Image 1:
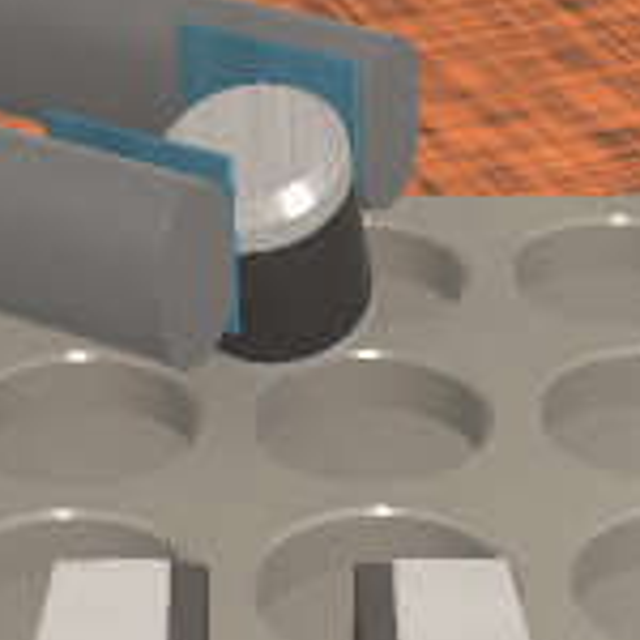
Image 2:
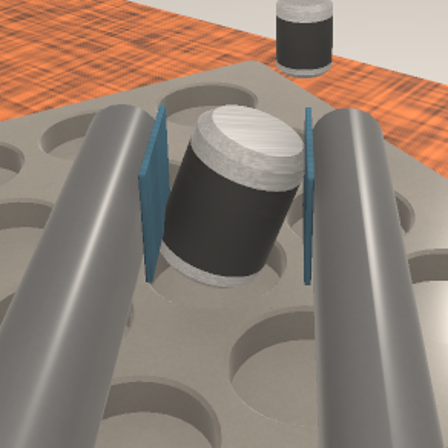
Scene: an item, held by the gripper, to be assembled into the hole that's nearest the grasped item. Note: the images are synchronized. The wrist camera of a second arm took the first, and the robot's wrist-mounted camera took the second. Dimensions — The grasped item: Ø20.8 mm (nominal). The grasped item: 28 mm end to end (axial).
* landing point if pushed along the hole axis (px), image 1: (287, 384)
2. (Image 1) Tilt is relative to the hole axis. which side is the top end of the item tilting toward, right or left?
left
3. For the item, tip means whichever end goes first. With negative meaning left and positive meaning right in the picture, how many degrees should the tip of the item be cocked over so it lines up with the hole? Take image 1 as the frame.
-8°
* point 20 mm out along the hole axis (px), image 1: (373, 258)
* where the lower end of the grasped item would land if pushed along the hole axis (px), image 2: (208, 298)
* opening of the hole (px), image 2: (215, 262)
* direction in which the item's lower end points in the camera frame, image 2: [-0.35, 0.86, 0.36]
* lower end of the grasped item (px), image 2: (206, 258)
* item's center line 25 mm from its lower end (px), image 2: (252, 144)
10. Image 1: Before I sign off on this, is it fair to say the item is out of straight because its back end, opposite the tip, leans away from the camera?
No
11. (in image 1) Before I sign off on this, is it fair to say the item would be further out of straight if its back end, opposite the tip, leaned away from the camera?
No
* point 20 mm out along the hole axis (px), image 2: (211, 175)
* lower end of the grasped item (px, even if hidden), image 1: (287, 316)
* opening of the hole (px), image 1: (369, 413)
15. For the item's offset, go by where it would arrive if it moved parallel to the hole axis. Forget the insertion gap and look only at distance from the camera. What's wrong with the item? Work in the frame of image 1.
Too far from the camera.
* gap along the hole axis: 9 mm
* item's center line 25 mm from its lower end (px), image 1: (252, 161)
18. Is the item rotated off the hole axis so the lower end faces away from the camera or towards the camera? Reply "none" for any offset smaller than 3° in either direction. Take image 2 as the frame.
none
